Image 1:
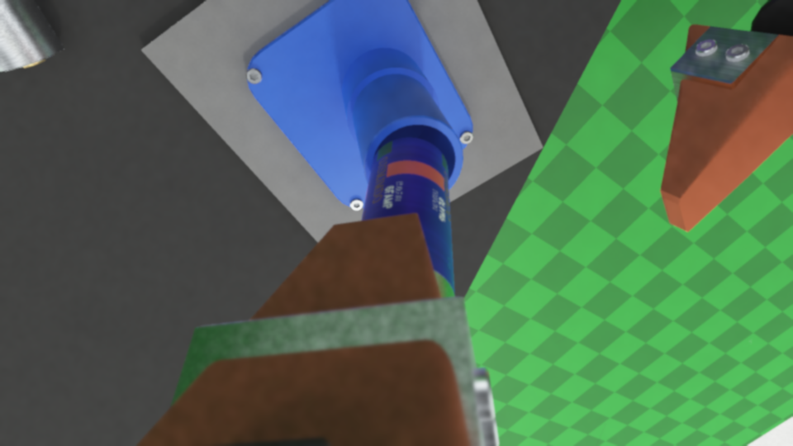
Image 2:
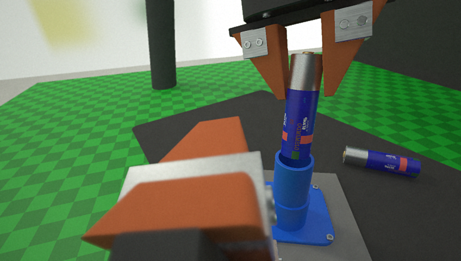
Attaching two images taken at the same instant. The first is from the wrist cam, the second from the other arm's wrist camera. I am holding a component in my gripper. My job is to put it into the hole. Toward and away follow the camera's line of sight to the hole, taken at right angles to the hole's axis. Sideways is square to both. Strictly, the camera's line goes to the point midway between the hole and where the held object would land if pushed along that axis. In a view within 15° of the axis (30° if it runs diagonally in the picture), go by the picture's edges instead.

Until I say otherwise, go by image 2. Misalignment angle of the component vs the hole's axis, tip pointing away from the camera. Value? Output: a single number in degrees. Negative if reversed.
-13

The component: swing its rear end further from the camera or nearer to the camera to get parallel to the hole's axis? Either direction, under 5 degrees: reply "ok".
nearer

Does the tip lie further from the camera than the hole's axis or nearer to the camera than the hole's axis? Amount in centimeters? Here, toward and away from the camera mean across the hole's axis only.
further, 0.2 cm
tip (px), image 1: [409, 171]
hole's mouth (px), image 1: [414, 164]
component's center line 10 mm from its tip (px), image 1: [408, 191]
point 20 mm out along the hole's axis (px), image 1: [429, 201]
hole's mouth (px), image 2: [294, 157]
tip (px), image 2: [294, 153]
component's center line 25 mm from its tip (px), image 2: [299, 121]
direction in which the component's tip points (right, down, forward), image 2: [-0.03, 0.95, 0.31]
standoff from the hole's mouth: 0.2 cm
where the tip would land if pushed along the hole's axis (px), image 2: [294, 156]
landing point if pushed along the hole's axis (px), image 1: [408, 167]

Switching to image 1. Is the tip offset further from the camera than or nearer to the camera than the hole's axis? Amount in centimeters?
0.0 cm
